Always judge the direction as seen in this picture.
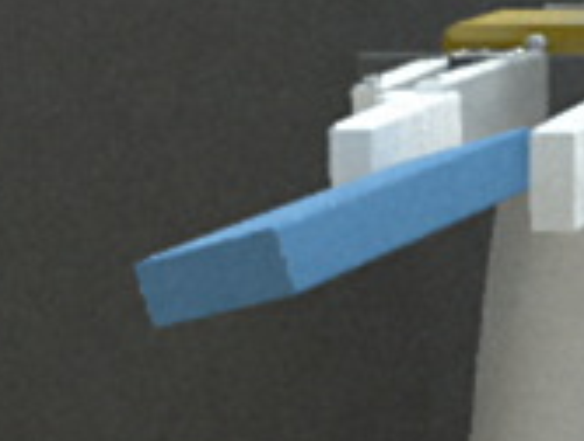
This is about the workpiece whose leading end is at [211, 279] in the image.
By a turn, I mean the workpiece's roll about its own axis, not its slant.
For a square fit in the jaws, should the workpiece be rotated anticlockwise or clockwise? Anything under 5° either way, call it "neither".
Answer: clockwise
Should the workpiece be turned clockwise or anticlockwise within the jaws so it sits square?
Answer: clockwise
